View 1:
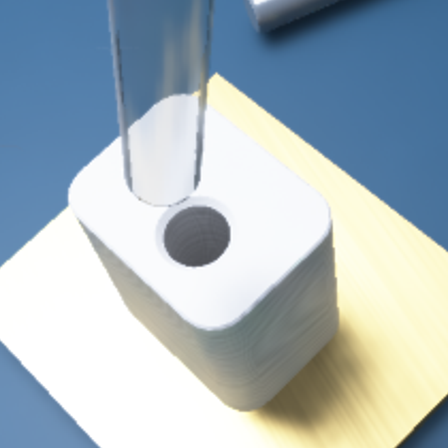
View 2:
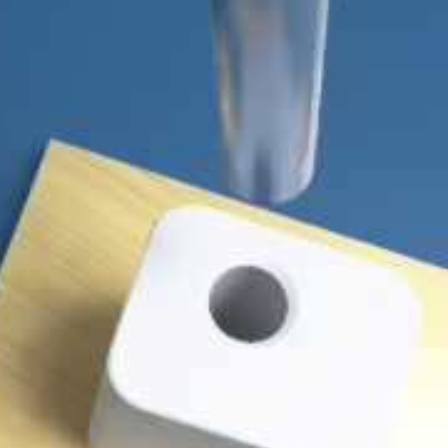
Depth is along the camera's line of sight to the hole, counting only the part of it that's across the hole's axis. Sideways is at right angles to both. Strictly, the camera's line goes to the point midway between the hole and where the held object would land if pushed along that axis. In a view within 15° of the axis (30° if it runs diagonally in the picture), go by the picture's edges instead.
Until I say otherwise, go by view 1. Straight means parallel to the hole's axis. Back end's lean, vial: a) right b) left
a

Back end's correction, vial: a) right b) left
b

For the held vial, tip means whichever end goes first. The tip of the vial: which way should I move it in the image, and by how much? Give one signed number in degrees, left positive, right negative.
-8°

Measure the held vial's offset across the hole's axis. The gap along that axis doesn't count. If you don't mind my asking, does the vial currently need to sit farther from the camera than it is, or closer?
farther

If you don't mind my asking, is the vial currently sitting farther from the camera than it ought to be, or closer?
closer

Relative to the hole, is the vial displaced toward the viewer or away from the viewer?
Toward the viewer

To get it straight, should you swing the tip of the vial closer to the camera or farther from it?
closer

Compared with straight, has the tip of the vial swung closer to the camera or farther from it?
farther
